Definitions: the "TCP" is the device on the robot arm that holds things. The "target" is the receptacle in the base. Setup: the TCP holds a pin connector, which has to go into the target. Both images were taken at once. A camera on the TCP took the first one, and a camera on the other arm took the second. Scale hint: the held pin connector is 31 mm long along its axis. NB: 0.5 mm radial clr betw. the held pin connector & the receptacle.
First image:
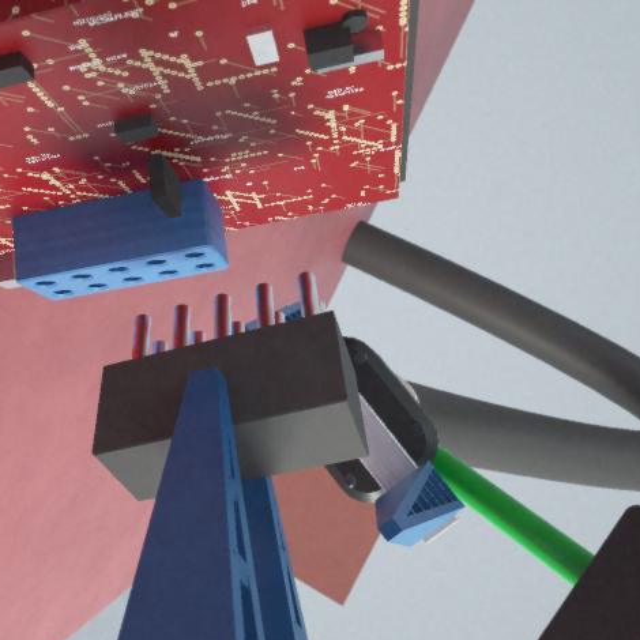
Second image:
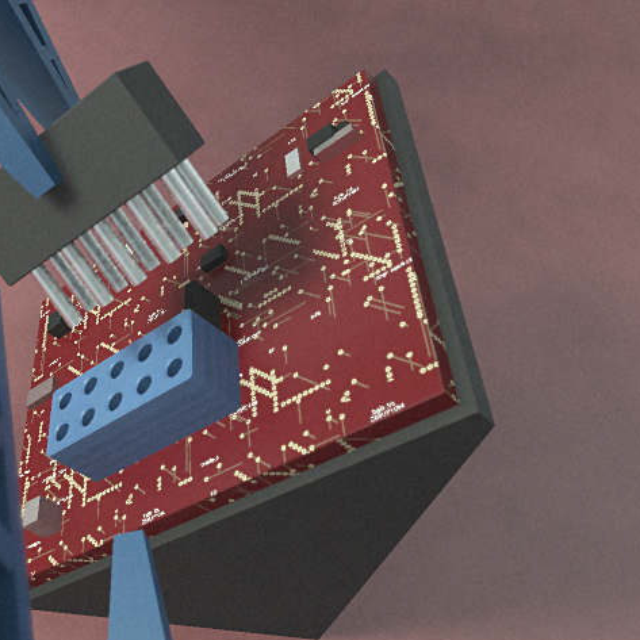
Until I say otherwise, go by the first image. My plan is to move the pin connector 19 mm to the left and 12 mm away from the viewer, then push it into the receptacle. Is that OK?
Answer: Not yet. Tilt the pin connector's back end 7° to the right and 30° away from the viewer, pivoting on its leading end. Turn it 5° clockwise, as seen from its back end. Then make that move, and push it straight in.
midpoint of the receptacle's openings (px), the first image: x=125, y=275
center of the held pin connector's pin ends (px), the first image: x=229, y=313
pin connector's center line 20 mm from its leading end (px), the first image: x=231, y=399
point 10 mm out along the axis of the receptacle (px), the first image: x=130, y=322
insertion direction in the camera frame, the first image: [-0.13, -0.97, 0.20]
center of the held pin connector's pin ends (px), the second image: x=147, y=274
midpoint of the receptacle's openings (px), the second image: x=114, y=384
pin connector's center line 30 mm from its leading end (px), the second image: x=50, y=140
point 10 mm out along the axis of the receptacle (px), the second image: x=77, y=361
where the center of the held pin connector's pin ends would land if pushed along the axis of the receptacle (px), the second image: x=196, y=309
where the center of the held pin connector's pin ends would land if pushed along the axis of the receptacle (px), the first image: x=221, y=247
